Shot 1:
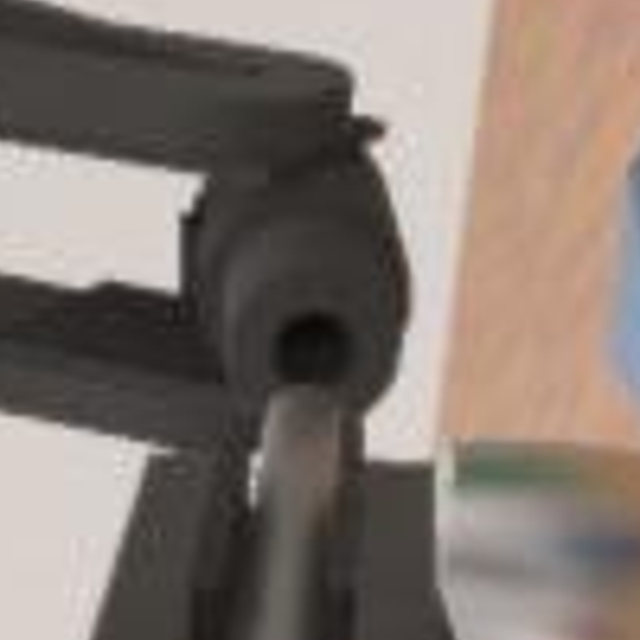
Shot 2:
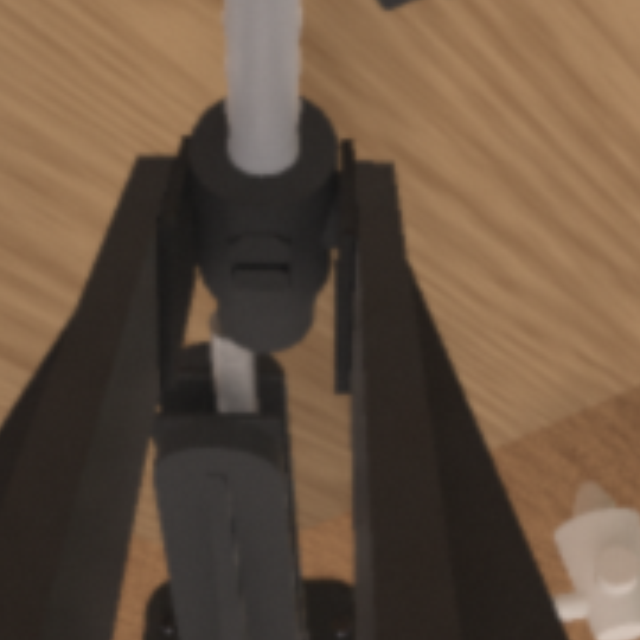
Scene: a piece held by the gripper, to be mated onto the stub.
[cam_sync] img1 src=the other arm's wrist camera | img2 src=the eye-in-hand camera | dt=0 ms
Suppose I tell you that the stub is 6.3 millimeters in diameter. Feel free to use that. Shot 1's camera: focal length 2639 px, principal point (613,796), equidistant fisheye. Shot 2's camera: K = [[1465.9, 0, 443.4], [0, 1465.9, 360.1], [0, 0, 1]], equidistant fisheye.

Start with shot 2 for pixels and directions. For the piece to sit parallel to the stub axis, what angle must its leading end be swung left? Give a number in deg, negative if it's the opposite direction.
-1

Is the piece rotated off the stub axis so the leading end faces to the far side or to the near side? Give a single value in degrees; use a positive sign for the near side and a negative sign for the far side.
-5

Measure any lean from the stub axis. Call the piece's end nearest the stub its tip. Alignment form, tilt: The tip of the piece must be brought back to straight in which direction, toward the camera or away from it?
The tip must be brought back 5° toward the camera.

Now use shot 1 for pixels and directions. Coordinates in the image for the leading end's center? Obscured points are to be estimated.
(313,351)

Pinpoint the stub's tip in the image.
(305,422)

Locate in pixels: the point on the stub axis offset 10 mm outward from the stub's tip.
(310,382)

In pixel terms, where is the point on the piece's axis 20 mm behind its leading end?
(302,275)

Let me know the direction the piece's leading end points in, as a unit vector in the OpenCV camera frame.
[0.15, 0.48, -0.86]

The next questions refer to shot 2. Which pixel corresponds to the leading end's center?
(266,312)

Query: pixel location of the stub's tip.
(230,322)

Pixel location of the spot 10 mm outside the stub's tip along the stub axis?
(226,280)

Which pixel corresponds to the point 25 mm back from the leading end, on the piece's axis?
(264,213)

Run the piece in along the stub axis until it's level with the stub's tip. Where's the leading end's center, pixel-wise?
(266,320)

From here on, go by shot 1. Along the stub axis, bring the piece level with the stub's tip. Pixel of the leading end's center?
(312,359)
